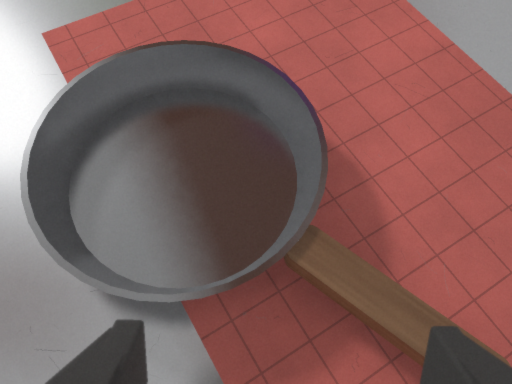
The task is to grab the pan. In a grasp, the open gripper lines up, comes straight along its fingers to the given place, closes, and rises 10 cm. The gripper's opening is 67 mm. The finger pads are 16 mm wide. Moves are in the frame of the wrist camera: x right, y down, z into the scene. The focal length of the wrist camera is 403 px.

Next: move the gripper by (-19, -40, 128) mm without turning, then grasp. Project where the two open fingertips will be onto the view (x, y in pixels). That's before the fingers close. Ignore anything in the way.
(175, 188) and (295, 191)

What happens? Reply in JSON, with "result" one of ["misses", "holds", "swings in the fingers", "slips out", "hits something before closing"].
{"result": "hits something before closing"}

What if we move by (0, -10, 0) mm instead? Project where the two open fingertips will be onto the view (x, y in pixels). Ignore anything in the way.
(146, 309) and (423, 315)

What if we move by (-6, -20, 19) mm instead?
(145, 254) and (376, 259)
